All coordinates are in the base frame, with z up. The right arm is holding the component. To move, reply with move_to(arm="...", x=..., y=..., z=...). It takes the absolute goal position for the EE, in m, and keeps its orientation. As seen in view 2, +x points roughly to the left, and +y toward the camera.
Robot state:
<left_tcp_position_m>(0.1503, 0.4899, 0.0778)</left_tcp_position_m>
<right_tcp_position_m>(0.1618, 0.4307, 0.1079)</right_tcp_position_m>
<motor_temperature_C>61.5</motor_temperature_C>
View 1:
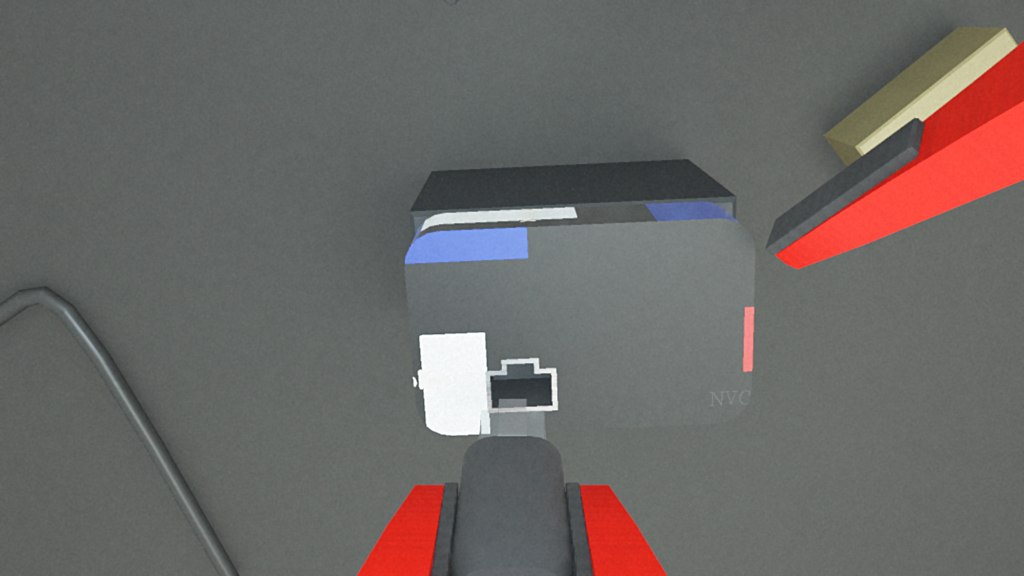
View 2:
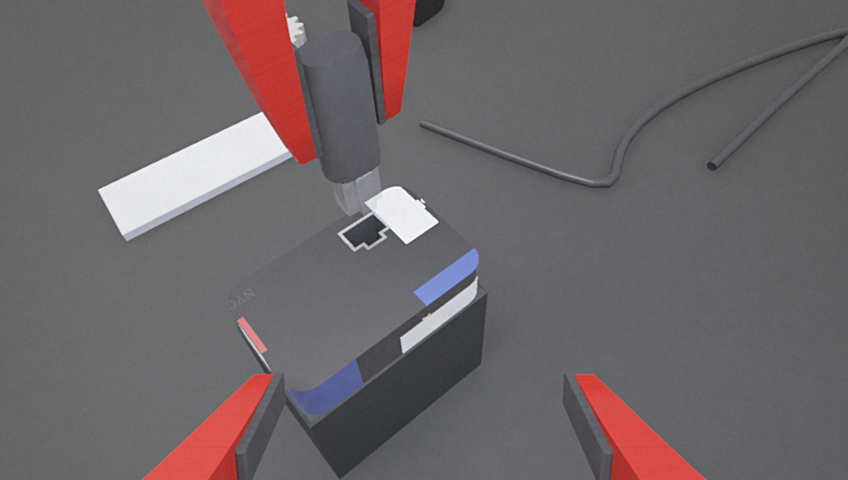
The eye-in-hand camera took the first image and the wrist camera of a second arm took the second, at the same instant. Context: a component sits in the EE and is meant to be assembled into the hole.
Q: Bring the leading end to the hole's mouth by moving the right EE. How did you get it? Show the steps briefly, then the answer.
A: Now at (0.1618, 0.4307, 0.1079)
Move by (0.0001, 0.0033, -0.0100)
x: 0.1618 + 0.0001 = 0.1619
y: 0.4307 + 0.0033 = 0.4340
z: 0.1079 - 0.0100 = 0.0979
Answer: move_to(arm="right", x=0.1619, y=0.4340, z=0.0979)
